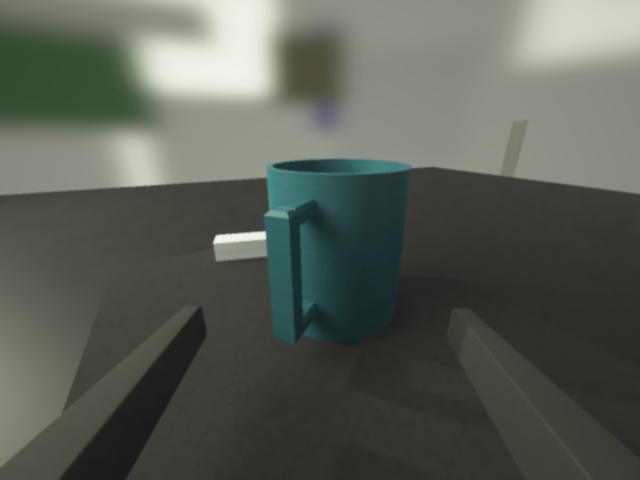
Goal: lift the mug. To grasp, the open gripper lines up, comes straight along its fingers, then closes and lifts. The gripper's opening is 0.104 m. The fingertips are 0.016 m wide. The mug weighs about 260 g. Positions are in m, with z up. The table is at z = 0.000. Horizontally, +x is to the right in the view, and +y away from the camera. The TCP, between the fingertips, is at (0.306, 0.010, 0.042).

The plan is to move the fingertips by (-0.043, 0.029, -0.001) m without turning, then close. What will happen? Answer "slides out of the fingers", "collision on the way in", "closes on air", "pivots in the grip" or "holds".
holds
